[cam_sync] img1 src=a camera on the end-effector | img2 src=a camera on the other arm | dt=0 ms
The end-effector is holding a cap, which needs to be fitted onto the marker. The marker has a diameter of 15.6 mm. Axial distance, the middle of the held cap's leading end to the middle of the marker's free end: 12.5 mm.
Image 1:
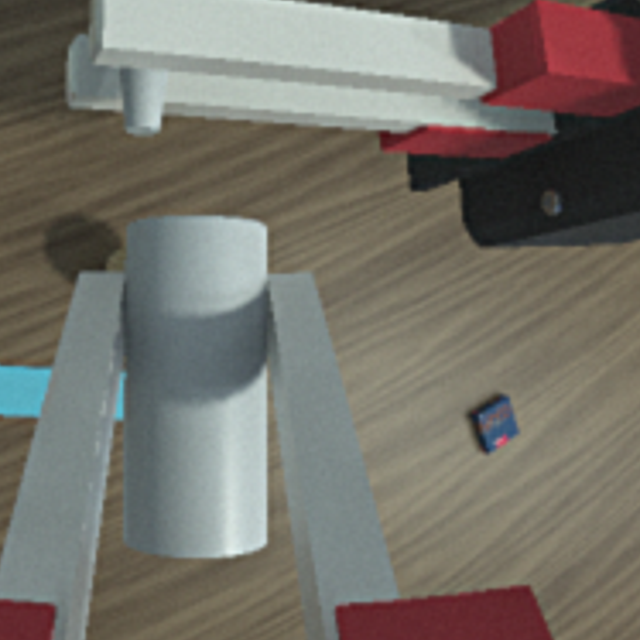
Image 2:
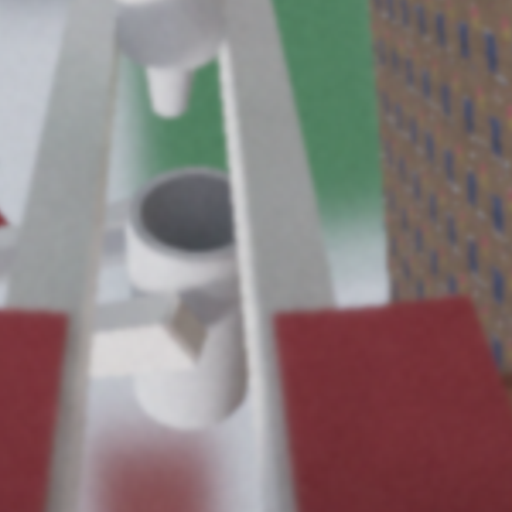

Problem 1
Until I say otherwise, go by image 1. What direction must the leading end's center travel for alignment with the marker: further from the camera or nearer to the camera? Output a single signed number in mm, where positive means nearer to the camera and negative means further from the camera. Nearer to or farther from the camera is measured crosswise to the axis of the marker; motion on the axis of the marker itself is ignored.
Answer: 6.0
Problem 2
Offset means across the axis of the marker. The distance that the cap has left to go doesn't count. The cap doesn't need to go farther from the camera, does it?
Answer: No, it doesn't.
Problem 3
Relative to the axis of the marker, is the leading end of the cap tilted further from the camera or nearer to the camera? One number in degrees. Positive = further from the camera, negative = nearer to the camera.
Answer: 0.0
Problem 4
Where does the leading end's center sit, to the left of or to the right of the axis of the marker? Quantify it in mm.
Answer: Right, 7.9 mm
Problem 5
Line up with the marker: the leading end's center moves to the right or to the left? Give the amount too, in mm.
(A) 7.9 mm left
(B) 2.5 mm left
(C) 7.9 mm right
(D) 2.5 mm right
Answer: A
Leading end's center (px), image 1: [196, 226]
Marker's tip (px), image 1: [142, 131]
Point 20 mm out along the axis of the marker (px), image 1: [139, 273]
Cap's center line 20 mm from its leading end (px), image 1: [195, 364]
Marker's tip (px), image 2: [170, 106]
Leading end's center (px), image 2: [197, 211]
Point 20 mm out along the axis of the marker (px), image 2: [170, 204]
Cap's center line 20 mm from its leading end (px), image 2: [194, 297]
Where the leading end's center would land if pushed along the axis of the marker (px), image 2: [198, 146]
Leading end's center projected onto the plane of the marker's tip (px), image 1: [197, 142]
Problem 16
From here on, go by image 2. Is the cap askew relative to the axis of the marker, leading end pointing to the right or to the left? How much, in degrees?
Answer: 0.0°
